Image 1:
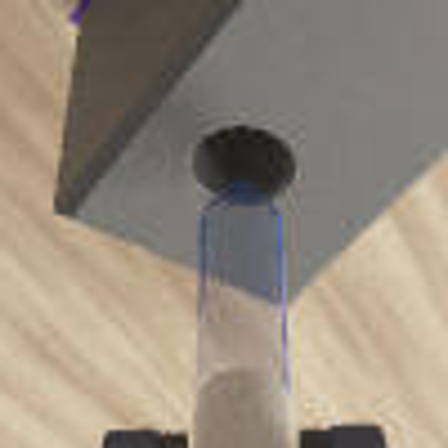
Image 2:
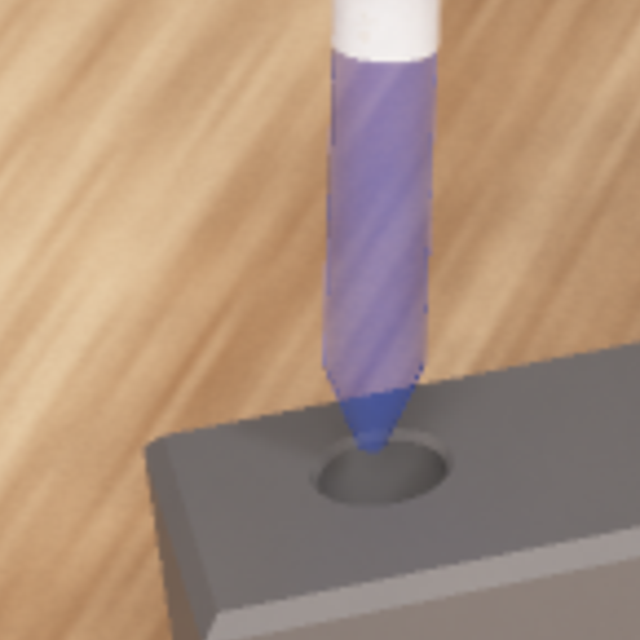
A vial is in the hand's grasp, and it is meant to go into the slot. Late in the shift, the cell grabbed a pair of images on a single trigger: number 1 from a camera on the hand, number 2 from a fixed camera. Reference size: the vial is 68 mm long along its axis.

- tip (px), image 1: (240, 188)
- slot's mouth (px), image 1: (240, 167)
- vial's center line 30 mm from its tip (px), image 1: (242, 376)
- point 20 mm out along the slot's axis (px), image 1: (241, 311)
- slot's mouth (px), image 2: (381, 467)
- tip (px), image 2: (370, 447)
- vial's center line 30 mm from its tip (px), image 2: (383, 90)
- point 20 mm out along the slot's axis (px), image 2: (353, 248)
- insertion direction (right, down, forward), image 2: [0.06, 0.88, 0.48]
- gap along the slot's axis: 2.3 mm
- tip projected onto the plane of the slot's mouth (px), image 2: (373, 471)
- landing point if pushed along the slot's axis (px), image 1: (240, 173)
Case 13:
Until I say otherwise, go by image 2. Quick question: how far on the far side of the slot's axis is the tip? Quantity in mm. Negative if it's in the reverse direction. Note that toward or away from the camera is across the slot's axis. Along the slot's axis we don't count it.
-0.5
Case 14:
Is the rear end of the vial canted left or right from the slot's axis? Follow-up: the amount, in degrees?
right, 8.6°
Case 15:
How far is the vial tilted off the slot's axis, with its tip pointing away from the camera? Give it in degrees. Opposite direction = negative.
-7.2
